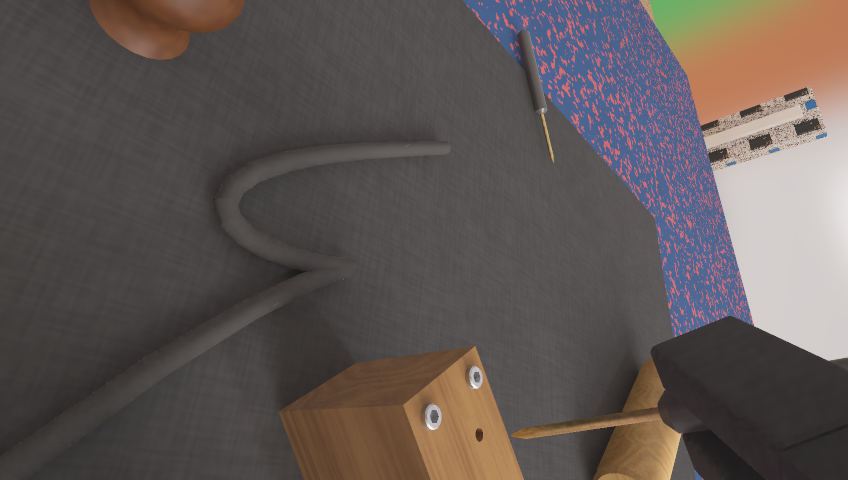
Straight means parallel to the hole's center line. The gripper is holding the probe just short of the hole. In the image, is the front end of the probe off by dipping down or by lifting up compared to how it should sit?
down
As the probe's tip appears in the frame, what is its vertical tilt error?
Tip tilted down
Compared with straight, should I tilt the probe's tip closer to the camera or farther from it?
Farther from the camera.
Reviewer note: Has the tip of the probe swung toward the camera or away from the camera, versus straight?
The tip has swung 3° toward the camera.
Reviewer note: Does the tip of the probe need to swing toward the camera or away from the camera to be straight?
The tip needs to swing 3° away from the camera.
